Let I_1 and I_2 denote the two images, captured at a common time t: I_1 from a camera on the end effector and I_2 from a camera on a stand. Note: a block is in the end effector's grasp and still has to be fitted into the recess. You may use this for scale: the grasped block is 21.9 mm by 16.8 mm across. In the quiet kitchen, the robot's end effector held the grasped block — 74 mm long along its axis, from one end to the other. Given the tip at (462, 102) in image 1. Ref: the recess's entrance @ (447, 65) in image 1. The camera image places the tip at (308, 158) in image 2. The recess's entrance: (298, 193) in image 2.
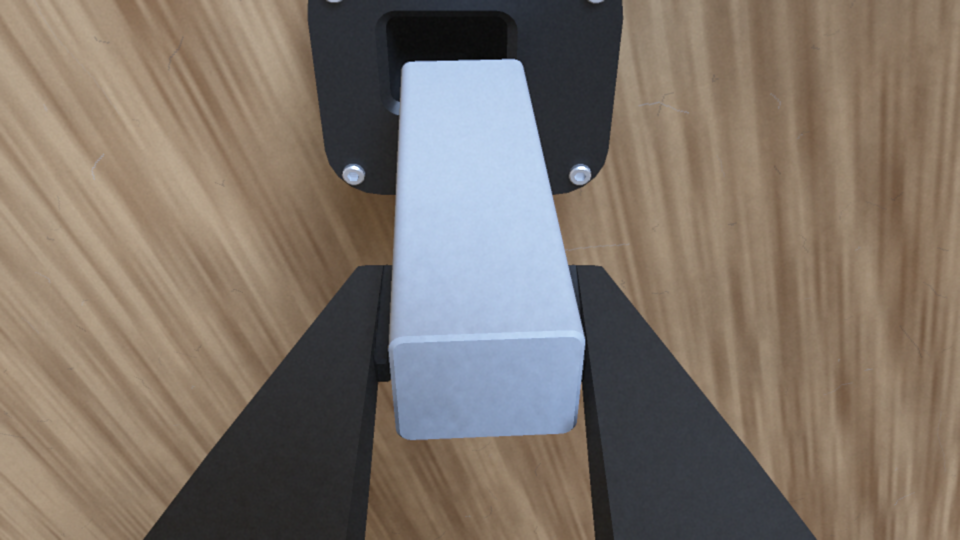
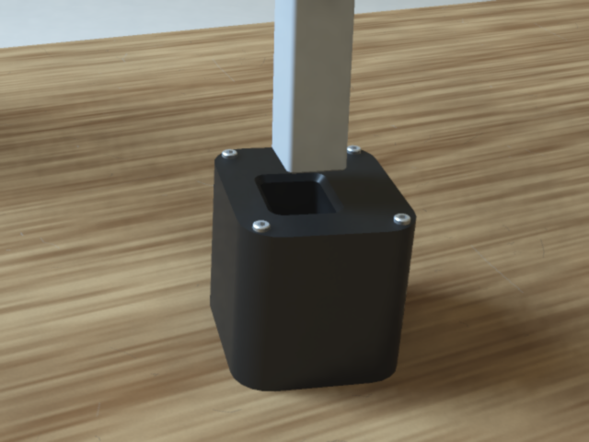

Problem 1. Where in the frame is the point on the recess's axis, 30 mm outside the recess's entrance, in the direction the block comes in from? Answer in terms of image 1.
(441, 145)

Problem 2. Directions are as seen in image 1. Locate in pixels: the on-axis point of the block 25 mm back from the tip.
(468, 172)

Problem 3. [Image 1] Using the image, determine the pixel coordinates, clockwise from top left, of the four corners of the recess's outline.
(384, 20), (508, 20), (506, 107), (390, 107)

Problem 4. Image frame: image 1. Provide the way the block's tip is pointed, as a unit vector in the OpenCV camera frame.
[-0.05, -0.61, 0.79]

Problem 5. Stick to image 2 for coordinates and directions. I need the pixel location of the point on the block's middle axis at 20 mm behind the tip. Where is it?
(310, 90)

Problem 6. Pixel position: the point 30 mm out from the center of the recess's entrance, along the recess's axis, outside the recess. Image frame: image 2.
(305, 92)

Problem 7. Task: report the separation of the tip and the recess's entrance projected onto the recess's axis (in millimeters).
9.2

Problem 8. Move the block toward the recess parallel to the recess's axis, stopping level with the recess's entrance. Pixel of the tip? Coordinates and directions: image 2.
(306, 187)

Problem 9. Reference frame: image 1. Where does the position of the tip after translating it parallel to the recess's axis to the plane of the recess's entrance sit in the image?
(463, 79)

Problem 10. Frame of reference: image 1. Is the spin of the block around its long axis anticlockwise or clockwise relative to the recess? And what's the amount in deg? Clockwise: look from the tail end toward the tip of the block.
0°

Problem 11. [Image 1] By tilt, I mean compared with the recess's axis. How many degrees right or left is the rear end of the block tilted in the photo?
3° right.

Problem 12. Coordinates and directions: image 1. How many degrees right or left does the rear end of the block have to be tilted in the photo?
3° left.

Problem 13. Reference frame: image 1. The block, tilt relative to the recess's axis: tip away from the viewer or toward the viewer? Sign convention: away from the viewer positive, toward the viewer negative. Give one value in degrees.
2

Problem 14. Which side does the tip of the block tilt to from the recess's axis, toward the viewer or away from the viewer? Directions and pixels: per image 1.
Away

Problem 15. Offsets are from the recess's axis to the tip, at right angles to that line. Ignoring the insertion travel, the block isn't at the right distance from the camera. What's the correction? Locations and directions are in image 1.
Bring it closer to the camera.

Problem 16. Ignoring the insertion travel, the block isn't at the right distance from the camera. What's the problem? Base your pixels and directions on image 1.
It's too far from the camera.

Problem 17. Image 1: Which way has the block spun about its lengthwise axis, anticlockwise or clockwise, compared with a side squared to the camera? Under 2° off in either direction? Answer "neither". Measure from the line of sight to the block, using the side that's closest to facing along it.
Clockwise

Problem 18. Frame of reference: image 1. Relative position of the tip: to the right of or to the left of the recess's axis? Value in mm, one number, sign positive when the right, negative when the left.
3.3

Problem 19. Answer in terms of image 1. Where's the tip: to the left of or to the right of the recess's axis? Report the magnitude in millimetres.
3.3 mm right
